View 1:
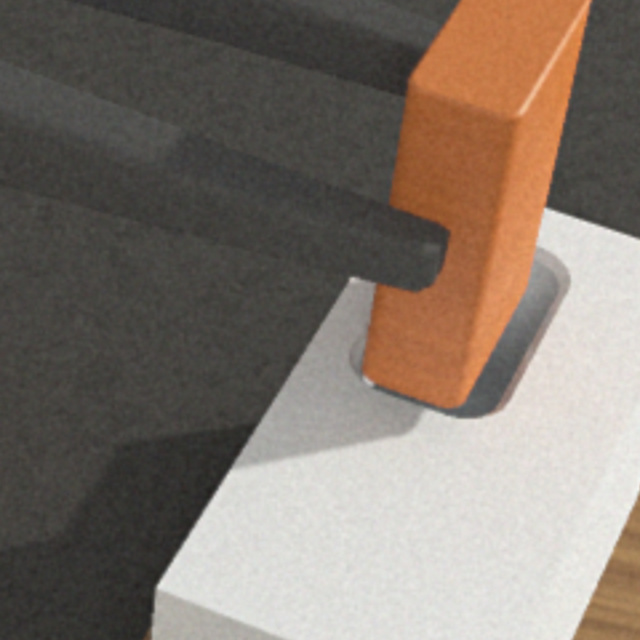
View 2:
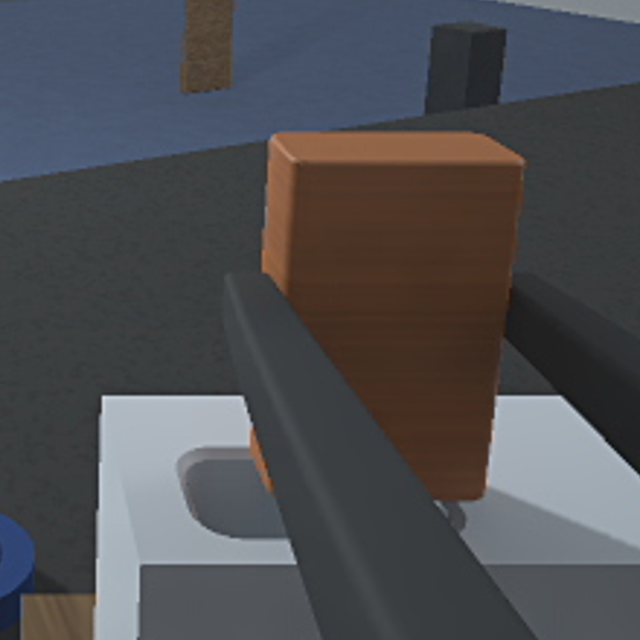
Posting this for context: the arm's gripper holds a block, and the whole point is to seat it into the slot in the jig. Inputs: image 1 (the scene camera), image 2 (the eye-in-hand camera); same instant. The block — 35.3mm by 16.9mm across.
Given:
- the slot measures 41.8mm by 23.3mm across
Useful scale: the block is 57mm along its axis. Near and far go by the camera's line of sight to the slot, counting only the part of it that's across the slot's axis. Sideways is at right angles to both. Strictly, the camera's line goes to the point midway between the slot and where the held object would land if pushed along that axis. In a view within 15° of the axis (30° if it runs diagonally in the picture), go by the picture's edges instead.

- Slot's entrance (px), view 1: [462, 316]
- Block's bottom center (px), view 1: [445, 328]
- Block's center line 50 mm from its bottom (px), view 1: [494, 75]
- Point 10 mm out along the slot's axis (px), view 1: [471, 270]
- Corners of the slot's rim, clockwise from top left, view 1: [439, 219], [571, 264], [486, 422], [347, 372]
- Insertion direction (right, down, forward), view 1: [-0.06, 0.70, 0.71]
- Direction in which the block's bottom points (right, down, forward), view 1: [-0.06, 0.70, 0.71]
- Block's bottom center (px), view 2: [362, 473]
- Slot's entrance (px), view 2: [315, 489]
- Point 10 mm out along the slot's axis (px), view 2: [319, 436]
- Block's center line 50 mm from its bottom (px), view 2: [389, 189]
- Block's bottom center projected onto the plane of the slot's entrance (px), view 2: [361, 491]
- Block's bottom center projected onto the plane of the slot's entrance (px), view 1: [442, 344]
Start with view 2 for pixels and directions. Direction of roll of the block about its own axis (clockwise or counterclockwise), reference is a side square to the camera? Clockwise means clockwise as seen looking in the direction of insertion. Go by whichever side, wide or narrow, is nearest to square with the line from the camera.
Counterclockwise
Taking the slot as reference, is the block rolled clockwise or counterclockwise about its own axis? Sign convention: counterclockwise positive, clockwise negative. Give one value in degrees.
0.0
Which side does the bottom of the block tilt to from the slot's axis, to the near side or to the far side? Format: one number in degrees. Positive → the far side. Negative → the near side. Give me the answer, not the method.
0.0
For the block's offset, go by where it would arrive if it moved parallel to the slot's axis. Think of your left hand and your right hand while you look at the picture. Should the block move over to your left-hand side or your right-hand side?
It should move over to the left-hand side.
